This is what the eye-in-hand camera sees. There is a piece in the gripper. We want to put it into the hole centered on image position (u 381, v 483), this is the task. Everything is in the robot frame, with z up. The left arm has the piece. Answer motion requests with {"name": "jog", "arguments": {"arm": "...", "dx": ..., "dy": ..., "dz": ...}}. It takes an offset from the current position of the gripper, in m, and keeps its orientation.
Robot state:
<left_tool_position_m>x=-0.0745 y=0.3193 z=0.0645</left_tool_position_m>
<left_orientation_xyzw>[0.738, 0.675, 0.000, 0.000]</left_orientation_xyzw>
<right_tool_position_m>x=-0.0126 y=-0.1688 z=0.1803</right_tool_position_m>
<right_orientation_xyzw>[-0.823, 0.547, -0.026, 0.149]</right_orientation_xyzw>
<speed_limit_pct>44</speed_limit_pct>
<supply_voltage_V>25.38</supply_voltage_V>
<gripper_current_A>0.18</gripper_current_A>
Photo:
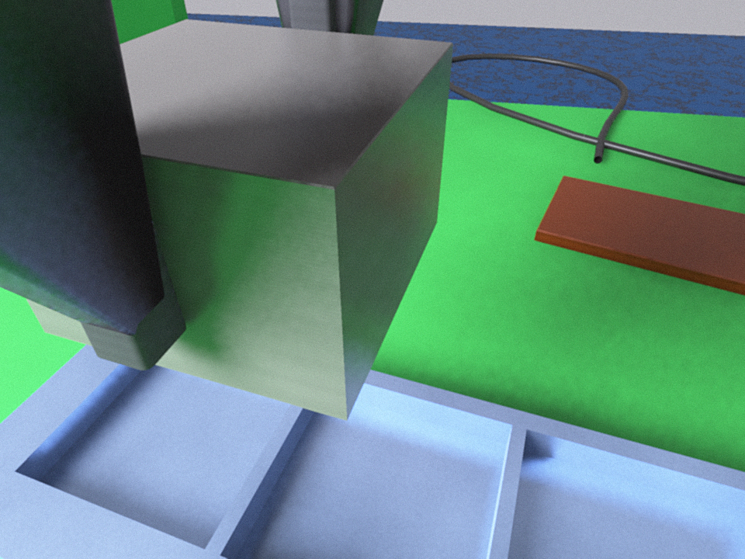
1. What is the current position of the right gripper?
x=-0.0126 y=-0.1688 z=0.1803

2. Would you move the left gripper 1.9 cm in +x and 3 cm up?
{"name": "jog", "arguments": {"arm": "left", "dx": 0.0190, "dy": 0.0000, "dz": 0.0300}}

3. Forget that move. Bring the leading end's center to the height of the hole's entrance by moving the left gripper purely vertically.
{"name": "jog", "arguments": {"arm": "left", "dx": 0.0000, "dy": 0.0000, "dz": -0.0538}}
